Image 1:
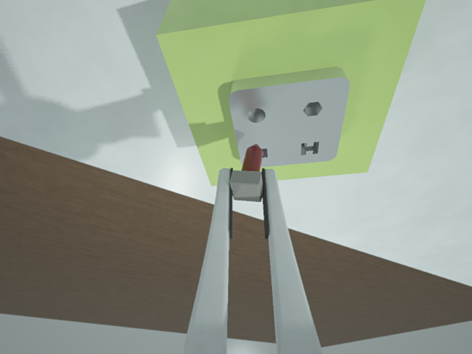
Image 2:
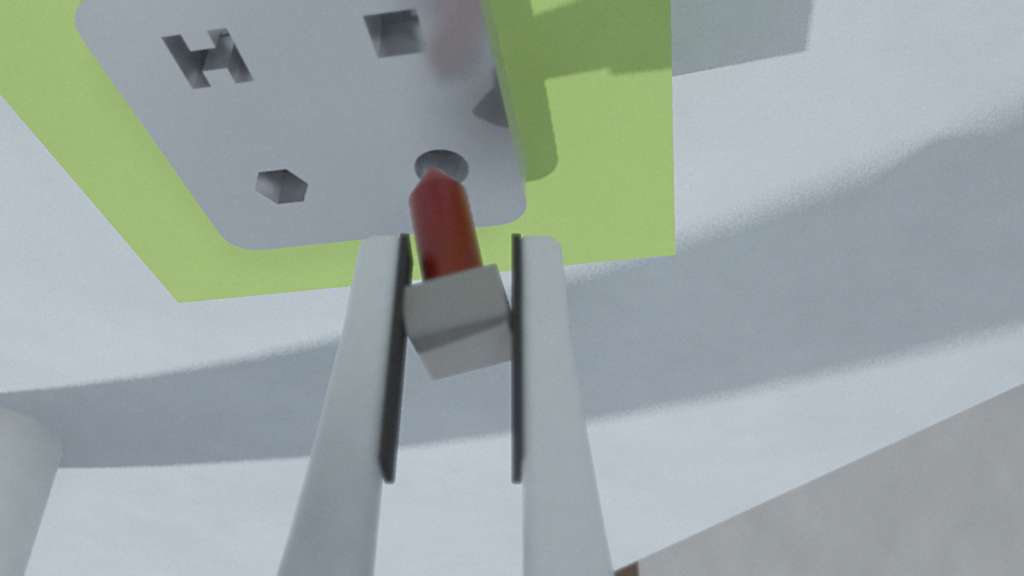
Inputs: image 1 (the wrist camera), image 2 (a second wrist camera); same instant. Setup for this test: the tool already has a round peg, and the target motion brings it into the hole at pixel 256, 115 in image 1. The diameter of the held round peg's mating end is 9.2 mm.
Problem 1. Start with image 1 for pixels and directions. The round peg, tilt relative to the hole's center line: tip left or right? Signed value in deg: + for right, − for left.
+11.1

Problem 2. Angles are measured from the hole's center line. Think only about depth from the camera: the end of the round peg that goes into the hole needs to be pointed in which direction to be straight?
Toward the camera

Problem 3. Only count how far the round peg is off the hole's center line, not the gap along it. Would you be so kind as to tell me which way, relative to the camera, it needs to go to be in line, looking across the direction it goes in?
Toward the camera

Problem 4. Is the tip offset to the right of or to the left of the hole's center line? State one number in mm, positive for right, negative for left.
-1

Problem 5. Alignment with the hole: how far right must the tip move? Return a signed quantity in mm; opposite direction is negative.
+1

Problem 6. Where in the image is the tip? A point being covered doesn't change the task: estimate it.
x=256, y=145

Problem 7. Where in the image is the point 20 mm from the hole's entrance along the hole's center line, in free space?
x=258, y=141

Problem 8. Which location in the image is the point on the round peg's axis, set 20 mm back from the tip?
x=250, y=173

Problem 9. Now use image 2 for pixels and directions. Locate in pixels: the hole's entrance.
x=441, y=168

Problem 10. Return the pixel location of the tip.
x=433, y=172

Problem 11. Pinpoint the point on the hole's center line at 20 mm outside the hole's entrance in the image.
x=436, y=260

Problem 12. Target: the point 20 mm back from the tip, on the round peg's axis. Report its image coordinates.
x=453, y=274

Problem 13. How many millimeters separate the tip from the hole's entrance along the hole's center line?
11 mm

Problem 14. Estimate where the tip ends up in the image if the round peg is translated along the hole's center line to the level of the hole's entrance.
x=436, y=122

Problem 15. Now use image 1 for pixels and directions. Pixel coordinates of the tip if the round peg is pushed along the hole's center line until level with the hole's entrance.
x=255, y=131
